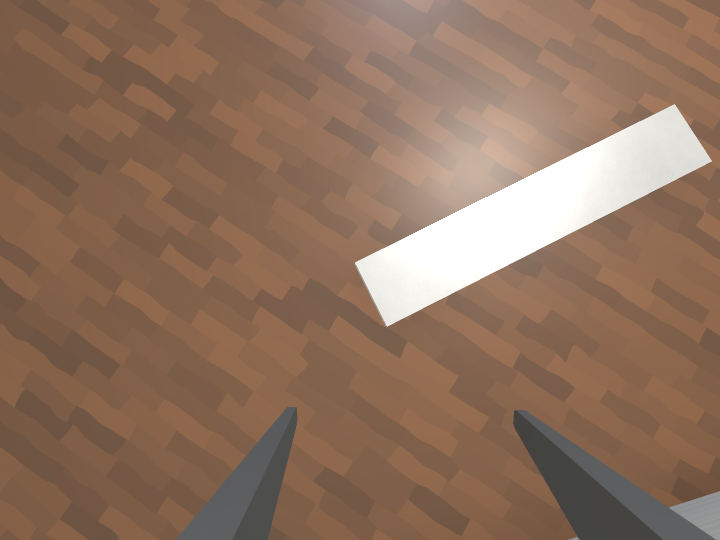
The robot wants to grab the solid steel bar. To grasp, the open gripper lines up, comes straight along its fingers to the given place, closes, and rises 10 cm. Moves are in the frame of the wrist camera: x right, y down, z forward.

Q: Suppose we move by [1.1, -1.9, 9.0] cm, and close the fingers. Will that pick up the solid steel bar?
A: No

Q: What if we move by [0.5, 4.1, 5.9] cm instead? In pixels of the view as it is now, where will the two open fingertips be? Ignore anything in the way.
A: [327, 446] and [472, 448]

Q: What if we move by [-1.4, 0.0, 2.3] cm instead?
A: [273, 389] and [454, 392]

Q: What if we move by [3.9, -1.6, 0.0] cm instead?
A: [410, 368] and [626, 371]
